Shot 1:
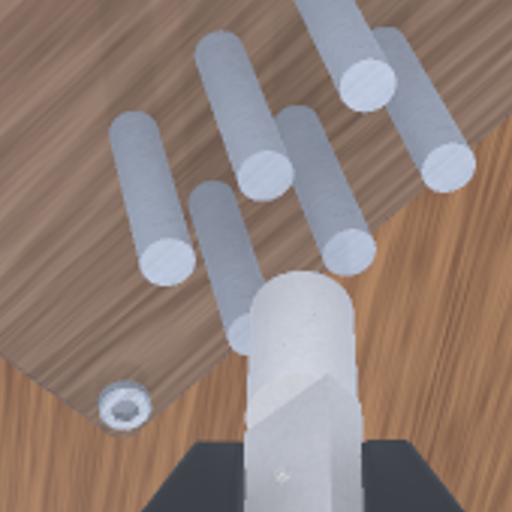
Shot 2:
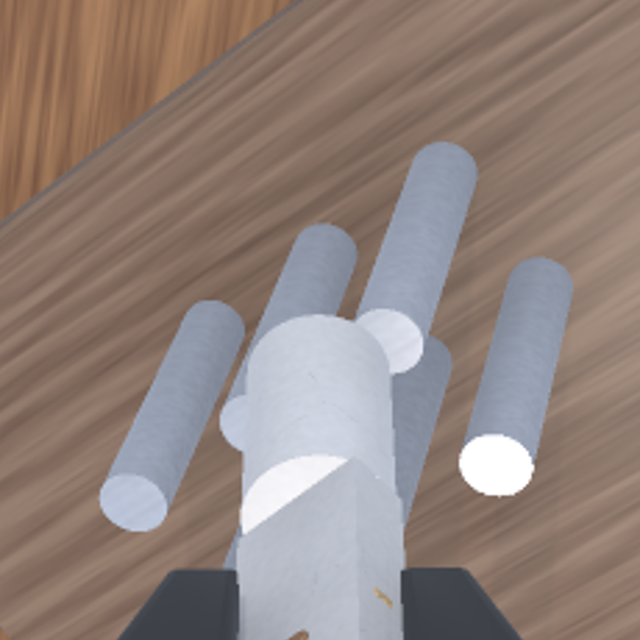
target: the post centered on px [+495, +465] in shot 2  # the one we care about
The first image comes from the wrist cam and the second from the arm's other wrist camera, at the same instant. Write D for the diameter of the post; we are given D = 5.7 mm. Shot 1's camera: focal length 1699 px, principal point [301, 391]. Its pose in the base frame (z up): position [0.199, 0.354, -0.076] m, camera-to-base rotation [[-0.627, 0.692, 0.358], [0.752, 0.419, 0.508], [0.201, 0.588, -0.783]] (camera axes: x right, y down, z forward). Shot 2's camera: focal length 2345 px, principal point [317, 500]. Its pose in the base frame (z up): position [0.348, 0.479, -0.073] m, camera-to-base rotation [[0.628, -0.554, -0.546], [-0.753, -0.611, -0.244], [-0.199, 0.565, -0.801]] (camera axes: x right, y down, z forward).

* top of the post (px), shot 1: [167, 262]
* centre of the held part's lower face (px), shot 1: [301, 313]
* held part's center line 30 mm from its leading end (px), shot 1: [302, 495]
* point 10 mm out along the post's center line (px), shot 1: [182, 317]
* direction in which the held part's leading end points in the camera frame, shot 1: [0.00, -0.59, 0.81]
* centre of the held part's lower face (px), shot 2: [318, 374]
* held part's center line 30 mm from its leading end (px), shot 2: [319, 624]
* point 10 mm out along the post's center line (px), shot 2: [477, 540]
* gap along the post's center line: 1 mm
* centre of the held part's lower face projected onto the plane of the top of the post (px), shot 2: [321, 366]
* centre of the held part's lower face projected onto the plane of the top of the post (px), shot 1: [299, 307]
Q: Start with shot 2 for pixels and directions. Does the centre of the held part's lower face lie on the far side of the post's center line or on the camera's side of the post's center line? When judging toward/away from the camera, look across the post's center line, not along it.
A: camera's side
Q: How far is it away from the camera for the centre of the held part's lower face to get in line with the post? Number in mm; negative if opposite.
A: 4
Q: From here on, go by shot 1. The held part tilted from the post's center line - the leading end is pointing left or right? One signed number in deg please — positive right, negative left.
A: 11
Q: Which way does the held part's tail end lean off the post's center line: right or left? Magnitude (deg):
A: left, 11°
